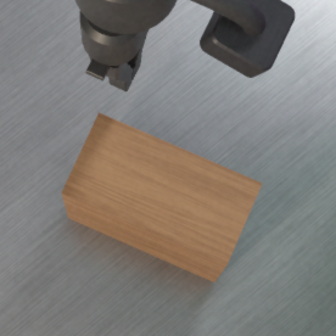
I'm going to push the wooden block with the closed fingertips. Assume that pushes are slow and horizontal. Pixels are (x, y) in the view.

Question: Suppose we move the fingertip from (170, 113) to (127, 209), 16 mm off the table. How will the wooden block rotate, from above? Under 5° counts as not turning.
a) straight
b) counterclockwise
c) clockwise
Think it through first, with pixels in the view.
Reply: In the view, it goes mostly down.
The center of mass is at (159, 201). Projected to the push's height, it's at (157, 210).
The push's line passes left of the center of mass.
Pushing down, left of the center of mass, turns it counterclockwise.
Answer: b
